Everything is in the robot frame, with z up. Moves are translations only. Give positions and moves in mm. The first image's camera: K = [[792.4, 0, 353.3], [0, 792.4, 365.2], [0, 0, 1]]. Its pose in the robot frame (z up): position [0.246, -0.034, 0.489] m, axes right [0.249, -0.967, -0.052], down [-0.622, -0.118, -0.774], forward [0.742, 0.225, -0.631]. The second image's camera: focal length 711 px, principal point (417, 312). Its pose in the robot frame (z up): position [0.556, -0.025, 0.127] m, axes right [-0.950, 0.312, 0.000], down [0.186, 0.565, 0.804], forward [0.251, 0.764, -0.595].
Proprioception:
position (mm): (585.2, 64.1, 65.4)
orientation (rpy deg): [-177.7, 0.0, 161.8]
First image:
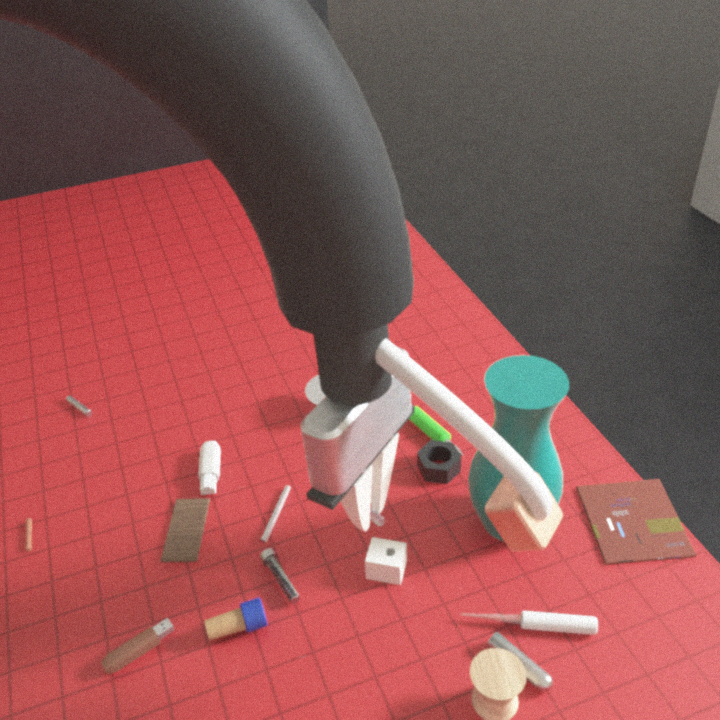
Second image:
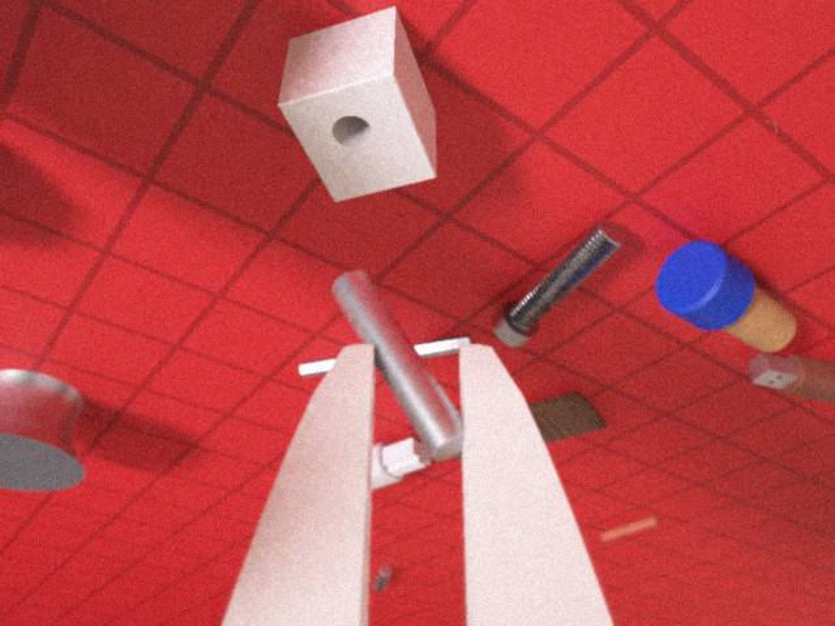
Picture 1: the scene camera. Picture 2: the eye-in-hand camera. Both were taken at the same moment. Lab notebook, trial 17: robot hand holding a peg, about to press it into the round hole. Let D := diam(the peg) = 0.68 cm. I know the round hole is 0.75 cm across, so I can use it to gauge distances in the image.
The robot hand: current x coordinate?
585.2

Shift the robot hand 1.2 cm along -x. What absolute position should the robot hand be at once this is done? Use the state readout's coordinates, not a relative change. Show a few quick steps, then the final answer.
Now at (585.2, 64.1, 65.4)
Move by (-12.0, 0.0, 0.0)
x: 585.2 - 12.0 = 573.2
y: 64.1 + 0.0 = 64.1
z: 65.4 + 0.0 = 65.4
=> (573.2, 64.1, 65.4)

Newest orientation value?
[-177.7, 0.0, 161.8]
